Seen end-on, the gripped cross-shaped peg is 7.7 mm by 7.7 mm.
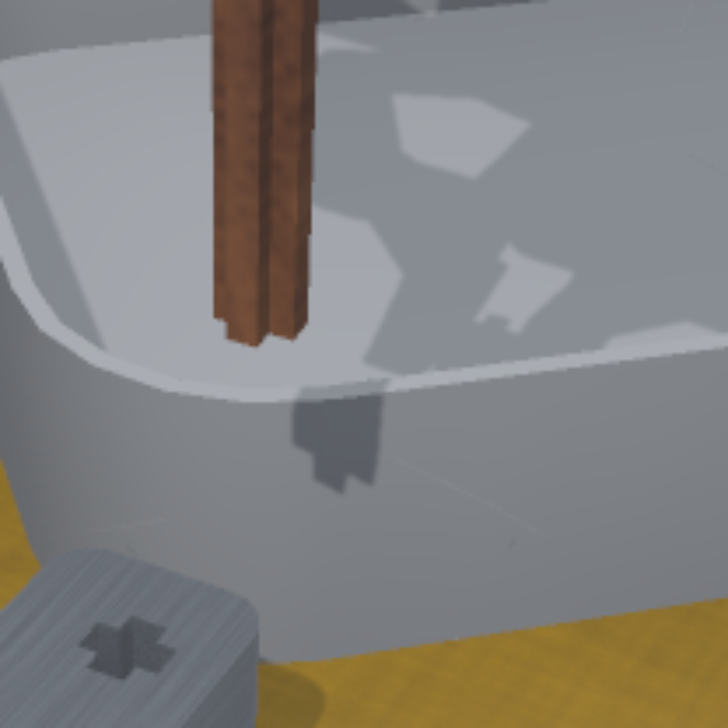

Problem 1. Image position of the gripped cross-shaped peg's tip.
(260, 320)
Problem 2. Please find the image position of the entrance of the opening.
(127, 647)
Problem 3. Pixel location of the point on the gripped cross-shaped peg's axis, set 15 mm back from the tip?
(263, 154)
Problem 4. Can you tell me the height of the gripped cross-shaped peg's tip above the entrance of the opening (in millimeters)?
27.6
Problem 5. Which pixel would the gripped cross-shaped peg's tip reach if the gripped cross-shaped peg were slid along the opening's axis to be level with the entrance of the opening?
(253, 581)
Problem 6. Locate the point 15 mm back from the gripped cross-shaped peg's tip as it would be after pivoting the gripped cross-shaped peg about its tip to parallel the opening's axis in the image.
(265, 150)
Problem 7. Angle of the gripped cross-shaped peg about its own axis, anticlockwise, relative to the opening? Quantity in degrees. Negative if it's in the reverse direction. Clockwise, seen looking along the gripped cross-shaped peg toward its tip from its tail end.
2
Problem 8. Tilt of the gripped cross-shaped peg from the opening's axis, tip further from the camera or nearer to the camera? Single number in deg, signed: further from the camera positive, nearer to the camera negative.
2
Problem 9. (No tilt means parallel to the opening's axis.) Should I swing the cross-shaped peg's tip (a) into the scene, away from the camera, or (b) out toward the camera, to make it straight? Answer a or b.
b
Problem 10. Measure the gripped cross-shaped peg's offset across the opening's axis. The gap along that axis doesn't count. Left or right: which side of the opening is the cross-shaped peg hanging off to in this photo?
right
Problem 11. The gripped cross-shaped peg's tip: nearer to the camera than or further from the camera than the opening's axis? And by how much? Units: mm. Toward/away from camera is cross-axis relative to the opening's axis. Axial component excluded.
10.2 mm further
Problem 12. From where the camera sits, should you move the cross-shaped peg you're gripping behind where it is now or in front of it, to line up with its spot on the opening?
In front
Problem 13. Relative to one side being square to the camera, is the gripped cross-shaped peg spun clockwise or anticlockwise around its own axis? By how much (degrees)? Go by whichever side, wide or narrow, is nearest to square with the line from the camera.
25 degrees clockwise
